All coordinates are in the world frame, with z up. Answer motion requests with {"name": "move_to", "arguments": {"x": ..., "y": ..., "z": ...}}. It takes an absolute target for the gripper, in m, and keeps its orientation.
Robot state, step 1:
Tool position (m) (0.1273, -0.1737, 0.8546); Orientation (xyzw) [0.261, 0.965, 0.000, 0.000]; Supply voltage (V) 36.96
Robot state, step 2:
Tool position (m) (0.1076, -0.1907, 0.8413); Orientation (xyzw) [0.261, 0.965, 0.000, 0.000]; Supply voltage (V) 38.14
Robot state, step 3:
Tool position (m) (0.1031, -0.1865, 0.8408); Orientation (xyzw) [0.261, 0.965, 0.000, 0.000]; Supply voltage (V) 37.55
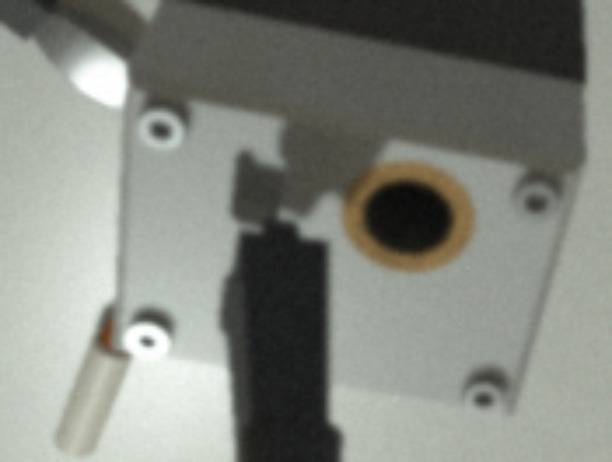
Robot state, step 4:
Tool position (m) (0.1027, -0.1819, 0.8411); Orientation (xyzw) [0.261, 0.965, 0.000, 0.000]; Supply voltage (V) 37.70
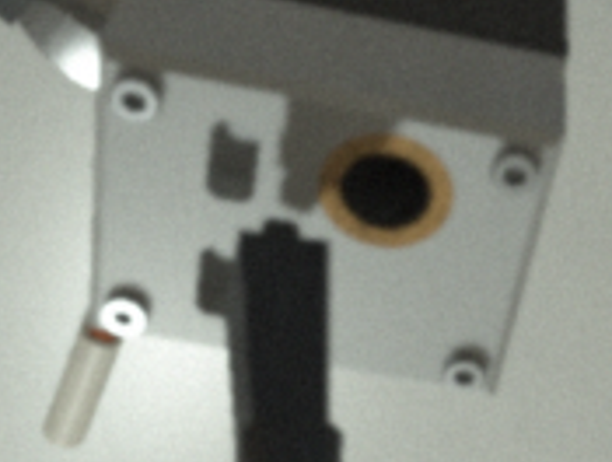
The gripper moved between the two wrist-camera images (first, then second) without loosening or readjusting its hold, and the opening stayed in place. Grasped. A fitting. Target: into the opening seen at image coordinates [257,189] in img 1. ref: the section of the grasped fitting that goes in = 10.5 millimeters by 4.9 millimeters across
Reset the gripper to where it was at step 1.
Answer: {"name": "move_to", "arguments": {"x": 0.1273, "y": -0.1737, "z": 0.8546}}
